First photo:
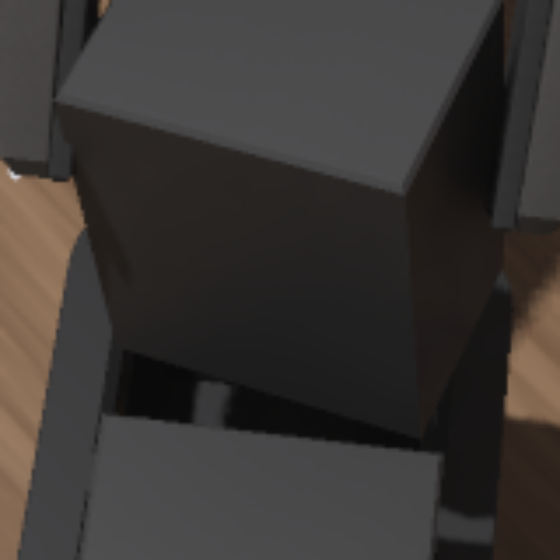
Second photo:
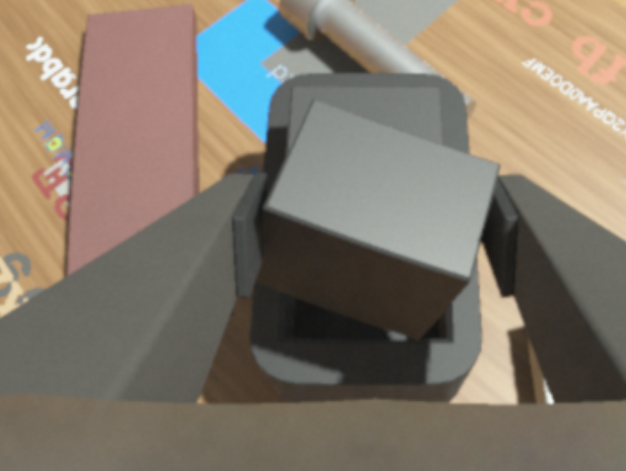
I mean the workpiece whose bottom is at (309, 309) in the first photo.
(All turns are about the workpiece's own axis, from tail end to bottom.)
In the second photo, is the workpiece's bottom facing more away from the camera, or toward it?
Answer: away
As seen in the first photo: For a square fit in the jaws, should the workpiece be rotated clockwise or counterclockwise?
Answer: counterclockwise
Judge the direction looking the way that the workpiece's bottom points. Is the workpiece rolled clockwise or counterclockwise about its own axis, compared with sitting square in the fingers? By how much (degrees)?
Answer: 18 degrees clockwise
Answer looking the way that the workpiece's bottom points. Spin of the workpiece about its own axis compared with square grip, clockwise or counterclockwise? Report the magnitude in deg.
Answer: 18 degrees clockwise
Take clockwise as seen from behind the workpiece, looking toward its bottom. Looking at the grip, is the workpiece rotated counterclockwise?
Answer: no
